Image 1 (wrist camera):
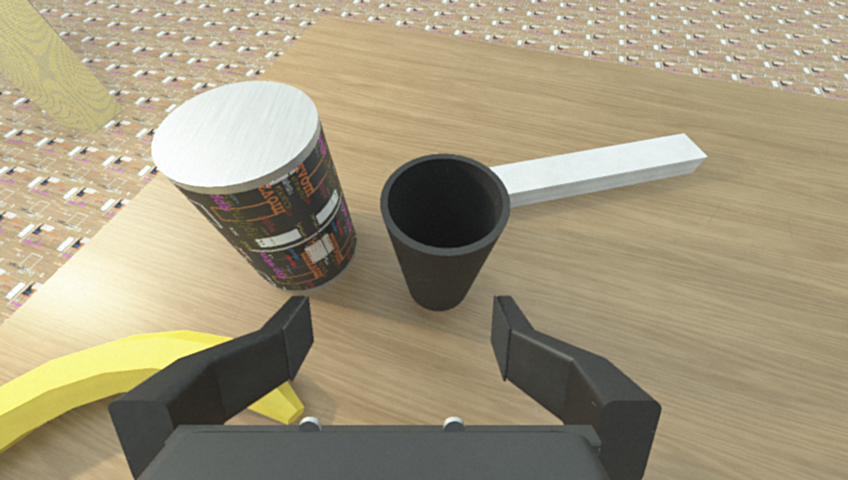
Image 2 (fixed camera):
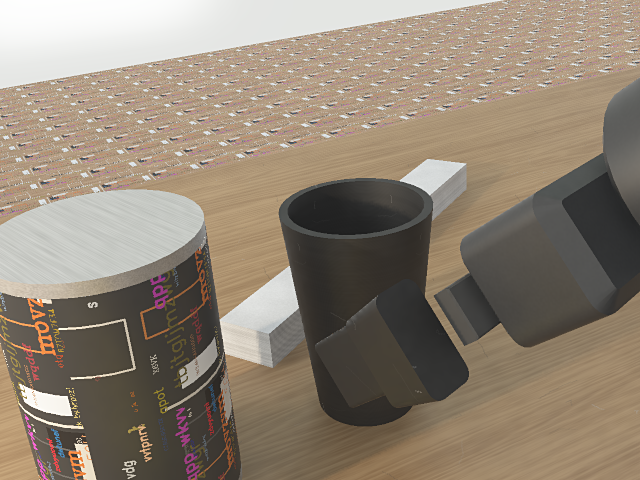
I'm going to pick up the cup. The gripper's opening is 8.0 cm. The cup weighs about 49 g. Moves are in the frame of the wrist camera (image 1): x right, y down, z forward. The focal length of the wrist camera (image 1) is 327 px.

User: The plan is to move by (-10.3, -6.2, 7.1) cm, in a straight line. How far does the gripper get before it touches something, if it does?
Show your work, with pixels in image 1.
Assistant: Path of the gripper's tip: (401, 318) to (253, 199)
Height above the table: 6.9 cm to 4.3 cm
After 2.2 cm, a finger hits the cup at (456, 270).
Answer: About 2.2 cm

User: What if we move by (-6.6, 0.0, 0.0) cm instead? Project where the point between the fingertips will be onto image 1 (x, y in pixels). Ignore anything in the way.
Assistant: (254, 318)

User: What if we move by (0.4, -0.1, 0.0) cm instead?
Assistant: (410, 316)

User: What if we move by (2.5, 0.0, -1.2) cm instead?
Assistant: (460, 326)
